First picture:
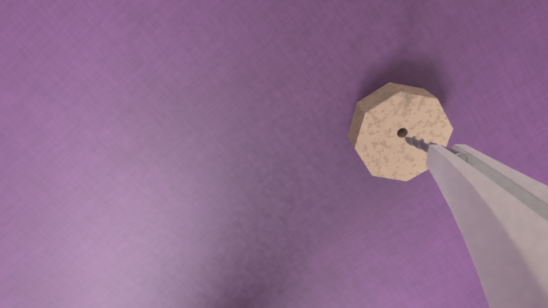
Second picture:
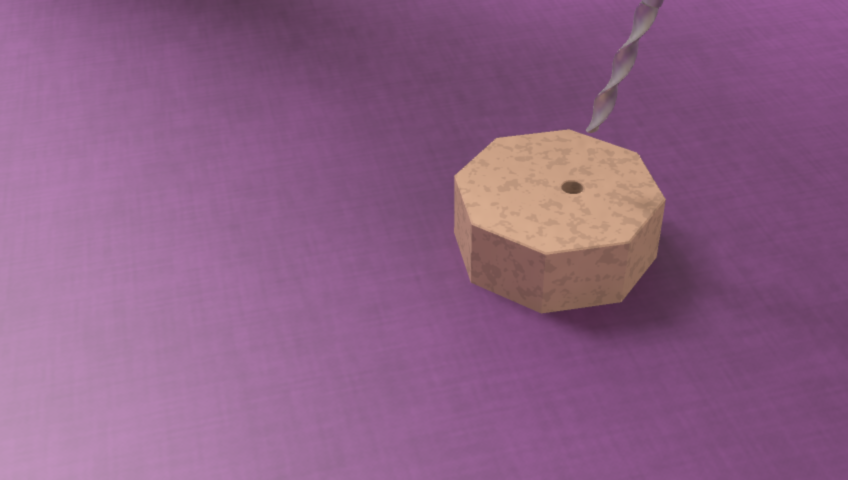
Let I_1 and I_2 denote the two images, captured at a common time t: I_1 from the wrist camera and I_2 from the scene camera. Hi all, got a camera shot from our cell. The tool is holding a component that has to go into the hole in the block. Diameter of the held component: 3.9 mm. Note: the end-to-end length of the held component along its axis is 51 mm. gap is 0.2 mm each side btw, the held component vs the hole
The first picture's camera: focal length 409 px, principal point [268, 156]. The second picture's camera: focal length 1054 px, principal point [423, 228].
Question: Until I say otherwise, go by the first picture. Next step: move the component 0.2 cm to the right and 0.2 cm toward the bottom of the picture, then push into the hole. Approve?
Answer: Not yet. Tilt the component's rear end 5.2° to the right and 15.5° toward the bottom of the picture, pivoting on its leading end. Then make that move, and guide it straight in.
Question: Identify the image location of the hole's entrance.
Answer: [402, 132]
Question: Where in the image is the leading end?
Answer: [409, 139]
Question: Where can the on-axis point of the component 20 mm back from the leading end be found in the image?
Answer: [425, 145]
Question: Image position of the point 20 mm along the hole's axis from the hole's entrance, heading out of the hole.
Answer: [419, 151]
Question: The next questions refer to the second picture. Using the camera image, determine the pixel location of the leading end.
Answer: [592, 129]
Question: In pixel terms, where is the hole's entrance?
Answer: [572, 186]
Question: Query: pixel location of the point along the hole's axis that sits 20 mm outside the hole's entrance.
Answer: [580, 101]
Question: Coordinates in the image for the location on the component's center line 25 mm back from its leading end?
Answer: [643, 17]
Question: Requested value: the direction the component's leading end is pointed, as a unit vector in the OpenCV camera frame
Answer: [-0.27, 0.73, 0.63]
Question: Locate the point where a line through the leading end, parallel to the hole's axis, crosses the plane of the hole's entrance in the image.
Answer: [586, 184]
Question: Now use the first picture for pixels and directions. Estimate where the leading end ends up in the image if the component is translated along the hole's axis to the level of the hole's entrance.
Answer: [399, 127]
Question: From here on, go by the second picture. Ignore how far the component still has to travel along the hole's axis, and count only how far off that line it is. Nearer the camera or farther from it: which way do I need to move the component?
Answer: Nearer the camera.
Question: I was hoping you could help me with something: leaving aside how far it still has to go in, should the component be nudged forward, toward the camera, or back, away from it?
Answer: forward
